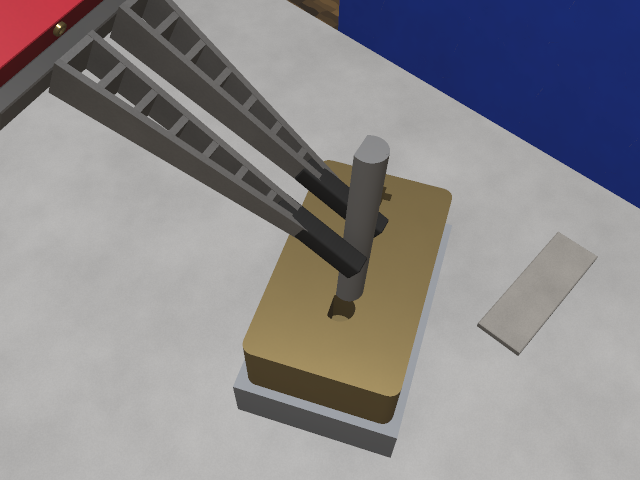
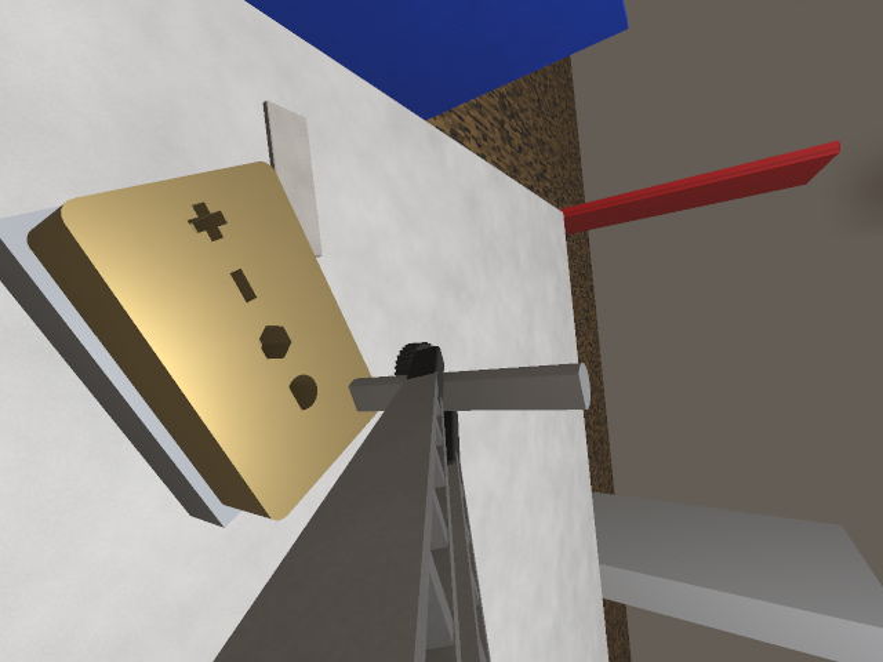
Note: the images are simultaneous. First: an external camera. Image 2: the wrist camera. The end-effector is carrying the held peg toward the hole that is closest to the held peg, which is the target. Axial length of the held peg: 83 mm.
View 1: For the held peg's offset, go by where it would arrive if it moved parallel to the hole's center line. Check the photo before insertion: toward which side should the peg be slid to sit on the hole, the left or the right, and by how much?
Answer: The left, 3.1 mm

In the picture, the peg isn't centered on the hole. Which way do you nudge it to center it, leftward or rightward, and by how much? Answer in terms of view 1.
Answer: Leftward, 3.1 mm

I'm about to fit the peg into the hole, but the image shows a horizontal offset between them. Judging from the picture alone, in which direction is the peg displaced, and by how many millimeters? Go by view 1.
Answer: Right, 3.1 mm.

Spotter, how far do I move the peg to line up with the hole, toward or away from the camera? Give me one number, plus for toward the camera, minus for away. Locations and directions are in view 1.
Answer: -4.9 mm

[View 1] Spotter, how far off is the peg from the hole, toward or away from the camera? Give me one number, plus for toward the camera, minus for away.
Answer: +4.9 mm

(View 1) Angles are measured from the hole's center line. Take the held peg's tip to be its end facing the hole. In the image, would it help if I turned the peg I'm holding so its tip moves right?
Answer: Yes

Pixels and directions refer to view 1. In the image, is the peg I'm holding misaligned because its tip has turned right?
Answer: No

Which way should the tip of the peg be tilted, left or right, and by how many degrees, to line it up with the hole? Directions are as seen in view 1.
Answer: Right, 2 degrees

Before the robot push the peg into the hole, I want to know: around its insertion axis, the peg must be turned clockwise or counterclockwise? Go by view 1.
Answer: Counterclockwise

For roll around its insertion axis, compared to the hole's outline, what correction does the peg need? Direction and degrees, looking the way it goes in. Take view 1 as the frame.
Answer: Counterclockwise 9°
